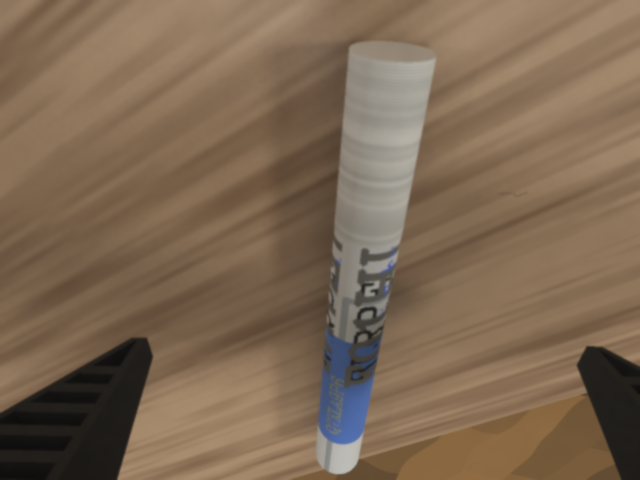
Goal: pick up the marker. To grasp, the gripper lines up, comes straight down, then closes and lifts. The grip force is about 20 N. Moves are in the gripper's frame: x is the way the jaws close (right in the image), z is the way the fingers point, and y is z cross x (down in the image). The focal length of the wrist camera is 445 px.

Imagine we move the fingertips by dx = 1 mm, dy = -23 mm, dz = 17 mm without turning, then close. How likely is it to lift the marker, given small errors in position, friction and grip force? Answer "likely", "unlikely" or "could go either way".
could go either way

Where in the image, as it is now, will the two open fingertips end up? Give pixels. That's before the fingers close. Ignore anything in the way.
[157, 225] and [584, 232]
